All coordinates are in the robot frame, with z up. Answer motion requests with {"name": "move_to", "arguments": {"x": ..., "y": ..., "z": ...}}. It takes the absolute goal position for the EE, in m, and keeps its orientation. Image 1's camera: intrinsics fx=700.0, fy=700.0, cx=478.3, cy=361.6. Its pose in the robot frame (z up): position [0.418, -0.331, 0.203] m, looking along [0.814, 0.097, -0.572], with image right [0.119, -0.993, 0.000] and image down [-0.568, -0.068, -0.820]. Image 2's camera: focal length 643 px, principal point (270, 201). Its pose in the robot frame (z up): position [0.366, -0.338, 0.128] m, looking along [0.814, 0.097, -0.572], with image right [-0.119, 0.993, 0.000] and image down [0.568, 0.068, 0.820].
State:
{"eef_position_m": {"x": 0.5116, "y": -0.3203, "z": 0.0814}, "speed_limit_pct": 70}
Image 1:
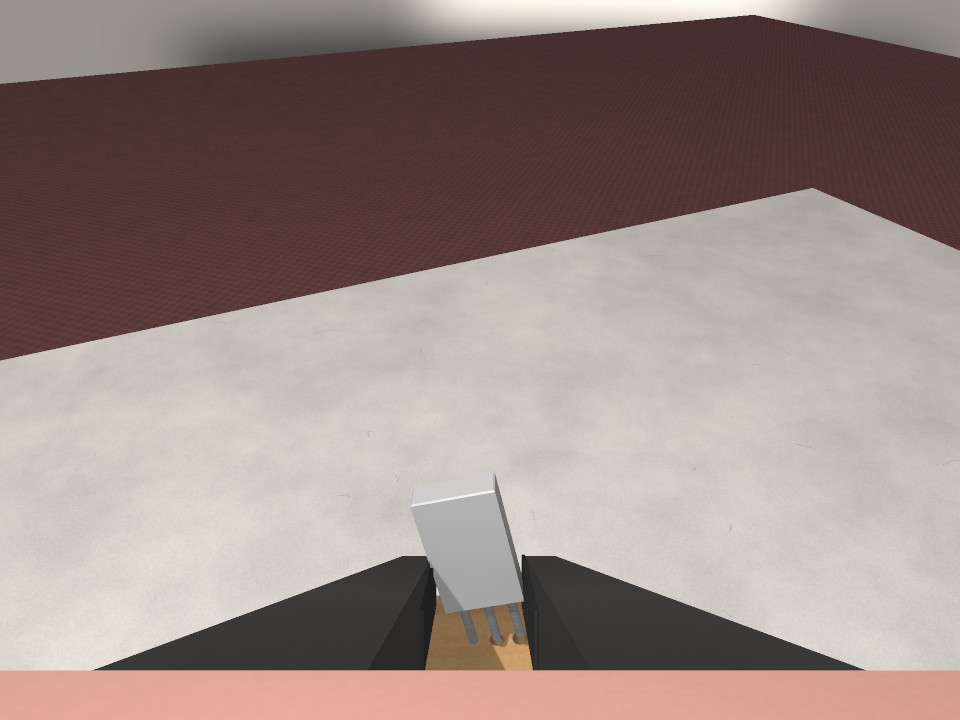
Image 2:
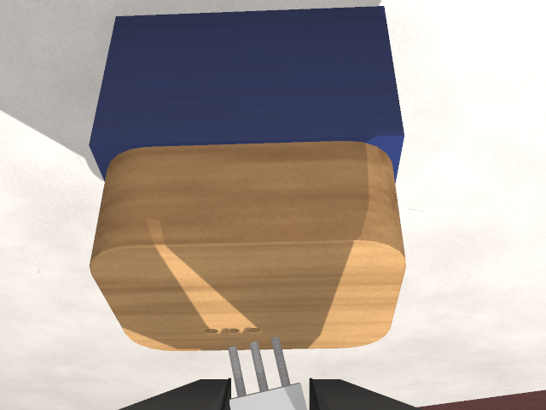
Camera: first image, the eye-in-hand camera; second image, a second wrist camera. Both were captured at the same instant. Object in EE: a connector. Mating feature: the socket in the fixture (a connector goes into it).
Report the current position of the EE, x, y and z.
{"x": 0.5116, "y": -0.3203, "z": 0.0814}
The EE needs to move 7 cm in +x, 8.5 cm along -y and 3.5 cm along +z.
{"name": "move_to", "arguments": {"x": 0.5816, "y": -0.4053, "z": 0.1164}}
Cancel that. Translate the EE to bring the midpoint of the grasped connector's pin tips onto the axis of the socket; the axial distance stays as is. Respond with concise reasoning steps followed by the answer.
Now at {"x": 0.5116, "y": -0.3203, "z": 0.0814}
Move by {"x": 0.0031, "y": -0.0048, "z": 0.0000}
x: 0.5116 + 0.0031 = 0.5147
y: -0.3203 - 0.0048 = -0.3251
z: 0.0814 + 0.0000 = 0.0814
Answer: {"name": "move_to", "arguments": {"x": 0.5147, "y": -0.3251, "z": 0.0814}}
